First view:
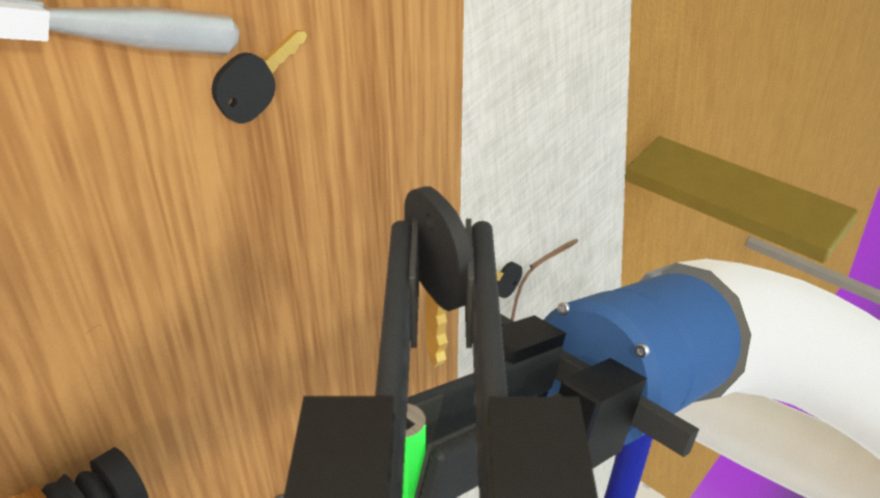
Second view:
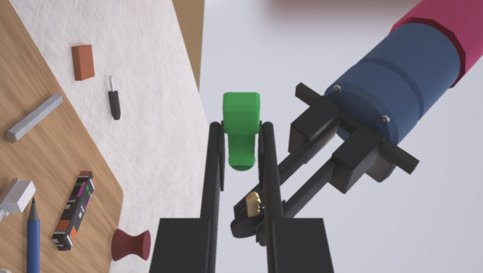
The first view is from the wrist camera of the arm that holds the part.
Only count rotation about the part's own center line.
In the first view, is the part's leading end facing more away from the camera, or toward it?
Away
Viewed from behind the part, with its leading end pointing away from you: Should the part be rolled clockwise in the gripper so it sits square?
Yes
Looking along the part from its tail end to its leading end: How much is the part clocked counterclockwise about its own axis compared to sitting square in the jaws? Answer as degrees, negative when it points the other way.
+29
